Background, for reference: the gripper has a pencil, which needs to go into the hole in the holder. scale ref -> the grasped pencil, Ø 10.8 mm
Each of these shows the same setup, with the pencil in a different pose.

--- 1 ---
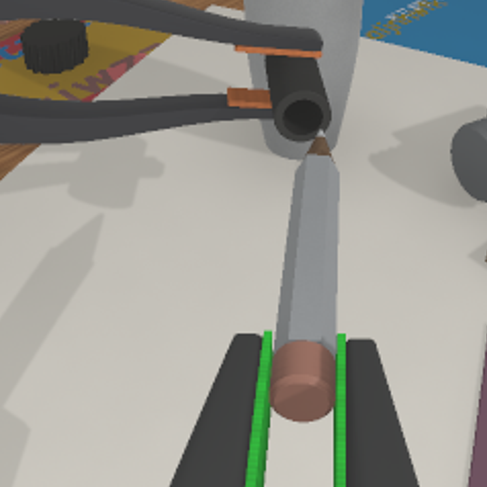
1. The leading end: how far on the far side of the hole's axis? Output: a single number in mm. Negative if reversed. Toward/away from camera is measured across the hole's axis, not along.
0.0
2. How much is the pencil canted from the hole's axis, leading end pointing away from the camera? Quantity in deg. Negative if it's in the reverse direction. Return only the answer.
7
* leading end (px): (320, 131)
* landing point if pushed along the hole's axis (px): (316, 114)
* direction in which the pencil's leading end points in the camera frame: [-0.06, -0.53, 0.85]

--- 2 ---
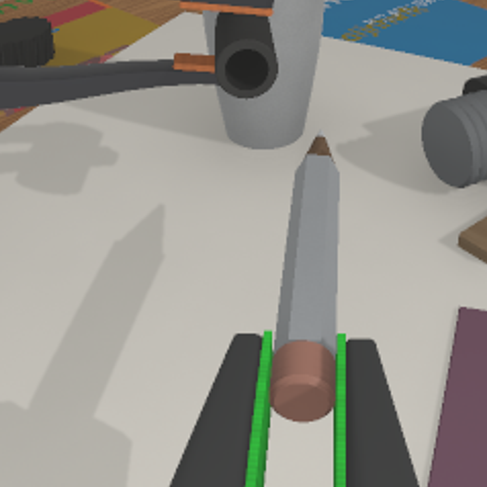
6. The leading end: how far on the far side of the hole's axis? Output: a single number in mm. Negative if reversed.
21.6
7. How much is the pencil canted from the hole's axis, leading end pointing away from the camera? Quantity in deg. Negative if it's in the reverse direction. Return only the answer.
2
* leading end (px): (320, 131)
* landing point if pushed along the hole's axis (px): (320, 131)
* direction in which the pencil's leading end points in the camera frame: [-0.06, -0.53, 0.85]
